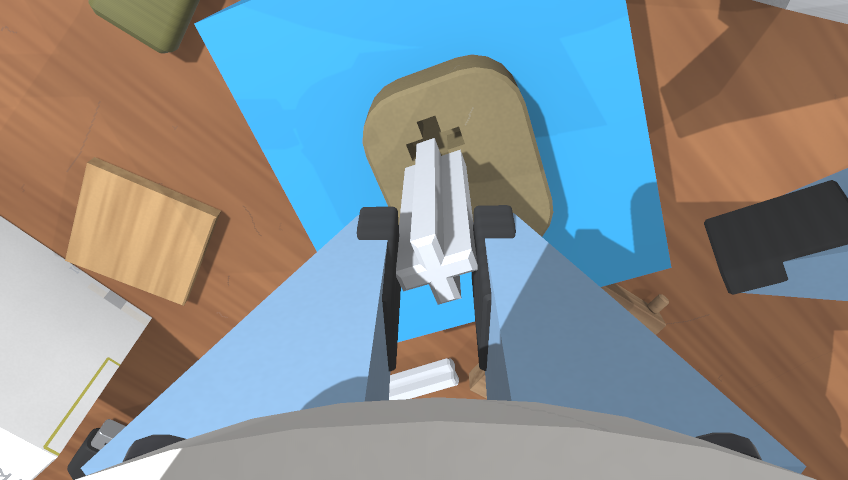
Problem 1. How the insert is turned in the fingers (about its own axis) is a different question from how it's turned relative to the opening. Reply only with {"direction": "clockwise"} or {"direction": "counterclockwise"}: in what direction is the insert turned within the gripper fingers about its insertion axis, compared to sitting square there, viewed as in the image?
{"direction": "counterclockwise"}
